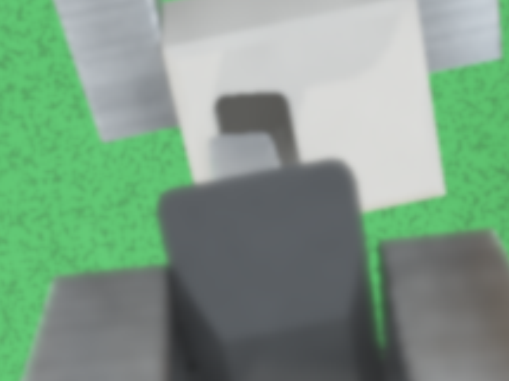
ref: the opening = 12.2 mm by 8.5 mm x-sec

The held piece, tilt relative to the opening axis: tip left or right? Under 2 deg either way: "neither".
neither
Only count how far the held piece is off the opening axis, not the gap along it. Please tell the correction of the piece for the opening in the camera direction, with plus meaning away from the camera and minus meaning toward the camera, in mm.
-2.8 mm
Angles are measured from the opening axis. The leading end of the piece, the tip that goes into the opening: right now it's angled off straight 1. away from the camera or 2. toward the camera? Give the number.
2
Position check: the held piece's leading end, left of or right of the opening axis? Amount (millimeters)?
left, 2.2 mm
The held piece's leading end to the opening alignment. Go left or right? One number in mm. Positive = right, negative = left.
2.2
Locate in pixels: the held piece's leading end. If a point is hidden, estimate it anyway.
(244, 169)
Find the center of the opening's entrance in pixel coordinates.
(258, 141)
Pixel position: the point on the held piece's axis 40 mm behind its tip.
(284, 342)
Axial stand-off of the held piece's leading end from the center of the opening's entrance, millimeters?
0.4 mm
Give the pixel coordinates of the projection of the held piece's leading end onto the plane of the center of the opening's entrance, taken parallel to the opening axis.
(243, 168)
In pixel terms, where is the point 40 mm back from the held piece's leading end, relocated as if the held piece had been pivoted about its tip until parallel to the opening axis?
(269, 316)
